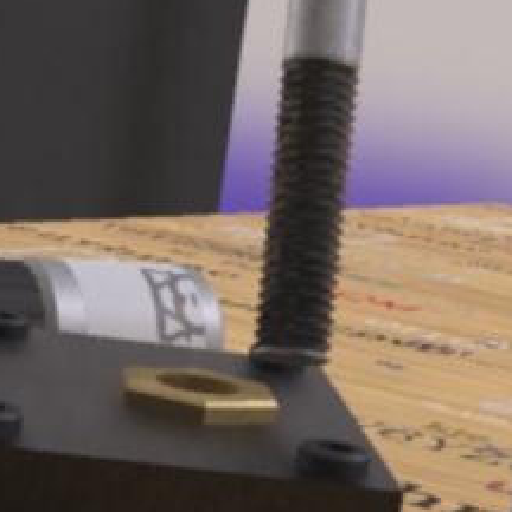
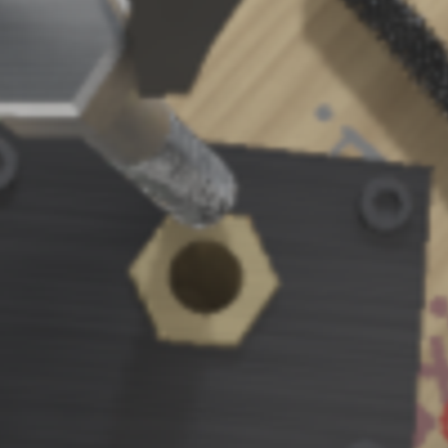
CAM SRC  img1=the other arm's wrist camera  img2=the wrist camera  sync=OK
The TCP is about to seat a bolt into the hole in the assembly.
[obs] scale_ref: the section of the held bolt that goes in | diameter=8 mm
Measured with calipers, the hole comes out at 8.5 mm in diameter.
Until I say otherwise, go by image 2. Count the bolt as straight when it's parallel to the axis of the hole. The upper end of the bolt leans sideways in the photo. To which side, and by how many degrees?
Left, 19°
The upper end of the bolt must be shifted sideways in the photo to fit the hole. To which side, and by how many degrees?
Right, 19°
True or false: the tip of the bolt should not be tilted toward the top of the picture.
False
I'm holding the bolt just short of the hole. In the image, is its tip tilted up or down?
Down
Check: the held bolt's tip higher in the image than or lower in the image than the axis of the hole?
higher
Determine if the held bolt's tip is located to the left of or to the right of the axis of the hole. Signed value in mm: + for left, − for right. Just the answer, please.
1
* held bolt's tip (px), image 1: x=290, y=359
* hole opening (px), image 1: x=199, y=384
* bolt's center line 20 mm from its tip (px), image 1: x=311, y=160
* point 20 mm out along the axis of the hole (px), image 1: x=228, y=178
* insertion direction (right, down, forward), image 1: [-0.15, 0.97, 0.22]
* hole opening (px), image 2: x=205, y=277
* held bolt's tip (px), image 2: x=201, y=194
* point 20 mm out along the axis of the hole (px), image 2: x=227, y=246
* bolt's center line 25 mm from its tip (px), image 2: x=143, y=137
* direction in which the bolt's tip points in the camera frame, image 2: [0.27, 0.03, 0.96]
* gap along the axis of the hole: 3 mm
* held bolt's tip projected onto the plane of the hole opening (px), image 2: x=198, y=199
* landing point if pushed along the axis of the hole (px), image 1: x=285, y=391
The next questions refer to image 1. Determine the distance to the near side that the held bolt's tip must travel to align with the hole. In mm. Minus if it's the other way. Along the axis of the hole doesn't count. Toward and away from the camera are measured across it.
3
